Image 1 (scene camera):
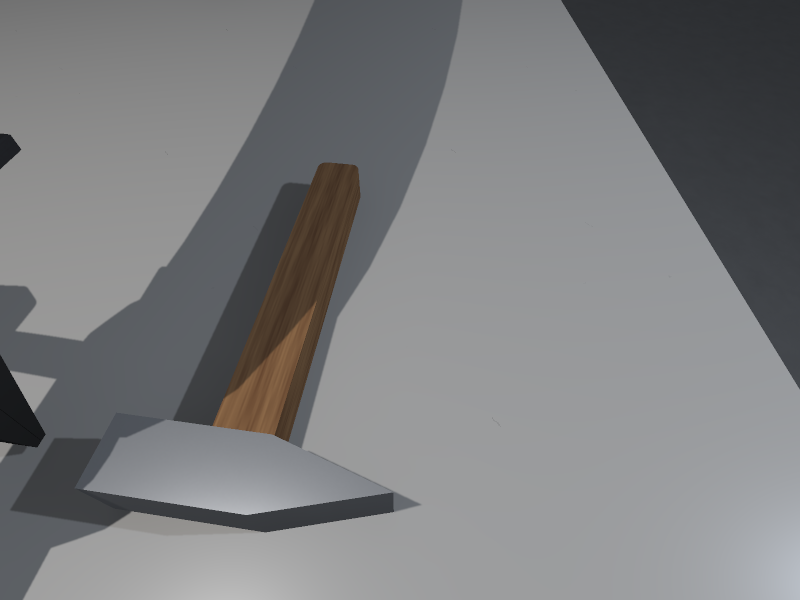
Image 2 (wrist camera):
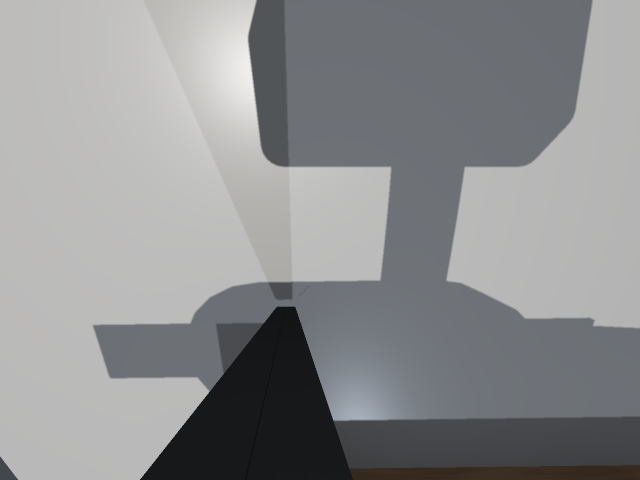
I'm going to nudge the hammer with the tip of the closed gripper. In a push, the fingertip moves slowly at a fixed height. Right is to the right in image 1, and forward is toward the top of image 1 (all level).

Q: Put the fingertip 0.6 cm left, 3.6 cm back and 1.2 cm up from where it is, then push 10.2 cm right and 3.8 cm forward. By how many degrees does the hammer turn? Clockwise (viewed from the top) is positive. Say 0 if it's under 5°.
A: 0
